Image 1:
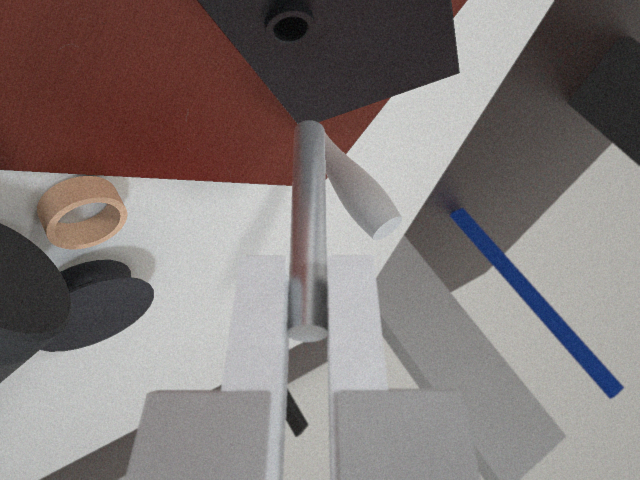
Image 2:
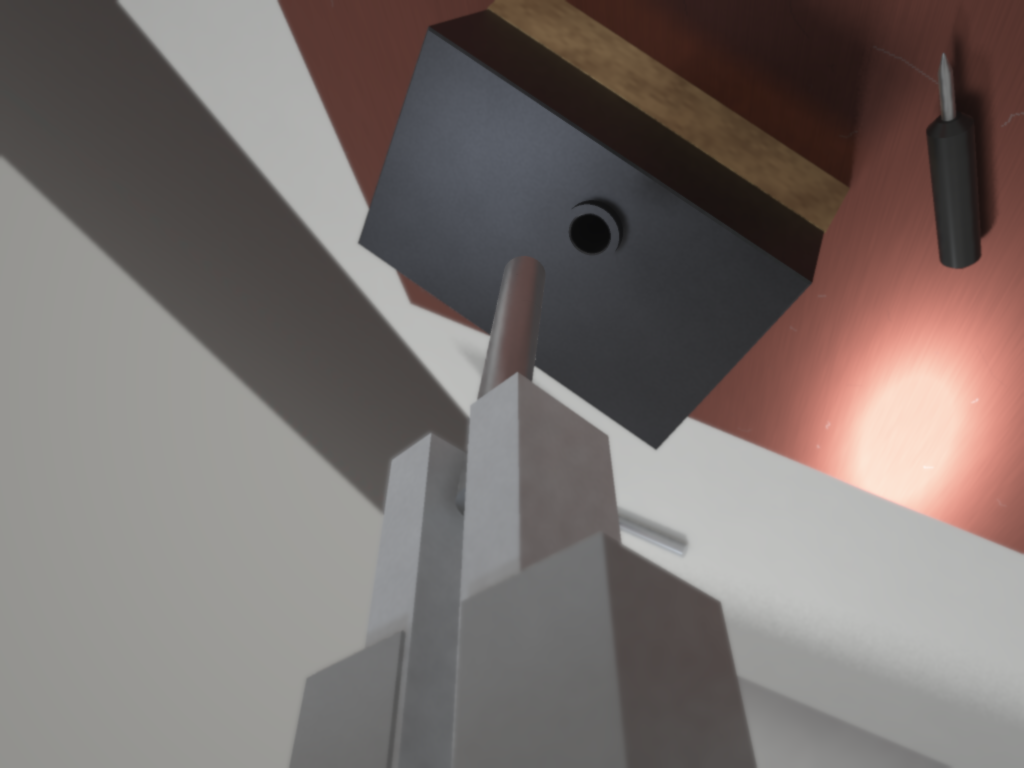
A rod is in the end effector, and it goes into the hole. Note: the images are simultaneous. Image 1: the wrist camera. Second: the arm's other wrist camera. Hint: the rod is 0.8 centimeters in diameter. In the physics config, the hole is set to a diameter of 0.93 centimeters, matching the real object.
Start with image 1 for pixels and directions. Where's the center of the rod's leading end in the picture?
(309, 132)
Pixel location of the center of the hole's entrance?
(290, 30)
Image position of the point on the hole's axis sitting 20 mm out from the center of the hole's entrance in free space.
(302, 92)
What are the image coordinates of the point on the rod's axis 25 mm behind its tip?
(308, 206)
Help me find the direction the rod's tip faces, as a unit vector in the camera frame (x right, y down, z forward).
[-0.01, -0.82, 0.57]
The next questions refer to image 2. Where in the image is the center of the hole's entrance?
(589, 234)
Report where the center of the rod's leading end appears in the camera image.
(524, 274)
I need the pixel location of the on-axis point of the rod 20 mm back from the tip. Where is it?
(514, 337)
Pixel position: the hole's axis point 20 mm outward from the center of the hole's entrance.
(556, 270)
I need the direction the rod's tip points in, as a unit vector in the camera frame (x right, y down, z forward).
[0.10, -0.65, 0.76]
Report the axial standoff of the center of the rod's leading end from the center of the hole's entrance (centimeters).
2.9
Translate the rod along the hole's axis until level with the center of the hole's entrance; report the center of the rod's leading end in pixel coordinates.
(578, 220)
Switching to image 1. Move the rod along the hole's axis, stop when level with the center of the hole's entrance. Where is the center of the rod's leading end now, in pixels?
(291, 40)
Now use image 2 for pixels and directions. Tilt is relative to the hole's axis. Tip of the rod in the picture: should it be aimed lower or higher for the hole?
lower
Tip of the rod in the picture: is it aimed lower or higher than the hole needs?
higher
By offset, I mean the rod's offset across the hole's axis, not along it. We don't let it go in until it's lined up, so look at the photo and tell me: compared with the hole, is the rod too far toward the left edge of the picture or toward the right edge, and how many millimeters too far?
Toward the left edge, 3 mm
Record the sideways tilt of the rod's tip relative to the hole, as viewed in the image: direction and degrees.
Left, 19°
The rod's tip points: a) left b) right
a
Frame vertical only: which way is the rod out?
Toward the top
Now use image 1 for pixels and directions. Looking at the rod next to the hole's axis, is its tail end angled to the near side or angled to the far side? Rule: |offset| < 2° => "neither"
Near side
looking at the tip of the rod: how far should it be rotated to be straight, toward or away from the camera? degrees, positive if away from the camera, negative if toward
-18°
